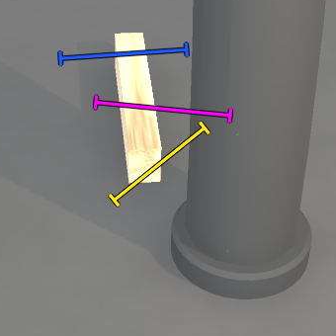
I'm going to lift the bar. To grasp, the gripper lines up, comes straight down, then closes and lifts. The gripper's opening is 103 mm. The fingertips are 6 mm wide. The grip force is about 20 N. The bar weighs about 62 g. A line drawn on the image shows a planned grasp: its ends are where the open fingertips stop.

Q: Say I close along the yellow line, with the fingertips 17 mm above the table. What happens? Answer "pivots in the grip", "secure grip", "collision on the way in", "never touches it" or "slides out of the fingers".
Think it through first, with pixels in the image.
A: Open fingertips: (114, 200) and (204, 127)
Way in: clear.
The fingers overlap it by 14 mm from their tips.
They meet a corner or a slope.
That's too steep for friction to hold.
Answer: slides out of the fingers
